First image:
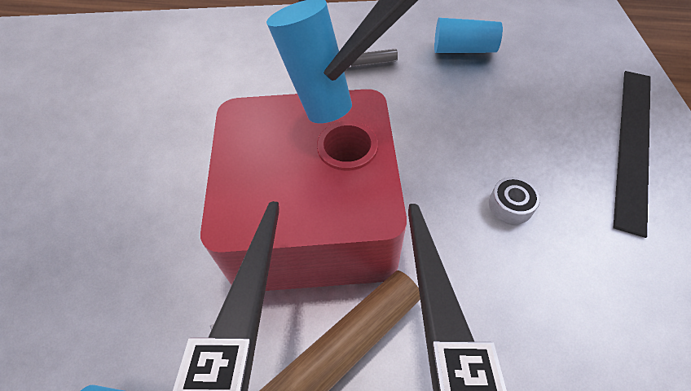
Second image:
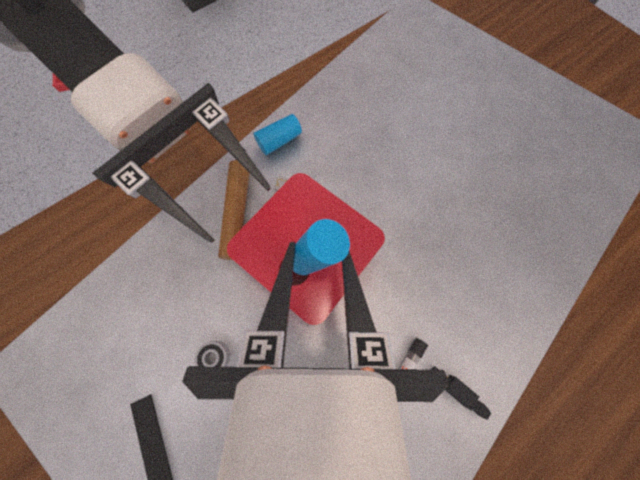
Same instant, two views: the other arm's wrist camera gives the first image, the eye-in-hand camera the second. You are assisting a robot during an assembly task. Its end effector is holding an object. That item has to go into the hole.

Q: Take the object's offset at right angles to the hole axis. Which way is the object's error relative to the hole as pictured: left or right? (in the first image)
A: Left
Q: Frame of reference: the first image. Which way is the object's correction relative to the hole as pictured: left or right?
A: Right
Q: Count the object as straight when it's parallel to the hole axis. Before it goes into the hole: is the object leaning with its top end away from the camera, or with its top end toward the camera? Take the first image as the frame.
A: away
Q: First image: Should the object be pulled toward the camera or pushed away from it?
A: pulled
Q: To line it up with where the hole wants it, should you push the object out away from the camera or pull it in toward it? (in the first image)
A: Pull in
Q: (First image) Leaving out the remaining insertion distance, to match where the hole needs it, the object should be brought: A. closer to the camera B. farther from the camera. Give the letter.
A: A
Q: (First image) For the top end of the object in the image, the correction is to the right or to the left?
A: right
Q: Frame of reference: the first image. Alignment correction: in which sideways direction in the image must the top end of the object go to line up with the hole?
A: Right
